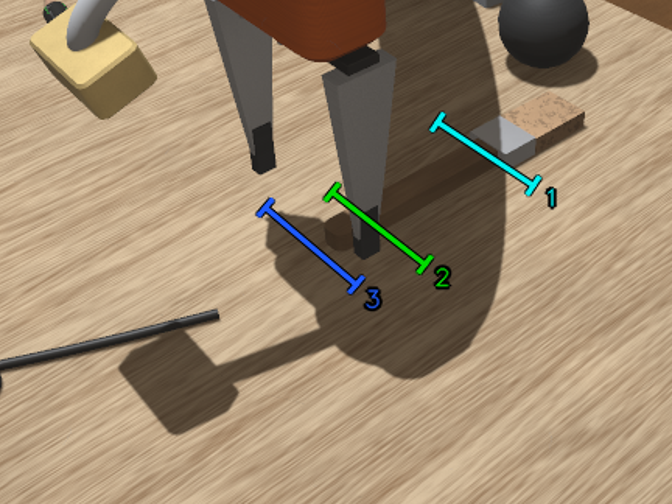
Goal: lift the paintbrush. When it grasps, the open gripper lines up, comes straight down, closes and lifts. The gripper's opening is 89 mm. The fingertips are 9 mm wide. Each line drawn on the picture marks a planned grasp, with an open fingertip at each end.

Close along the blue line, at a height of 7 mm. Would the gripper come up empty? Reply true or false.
true
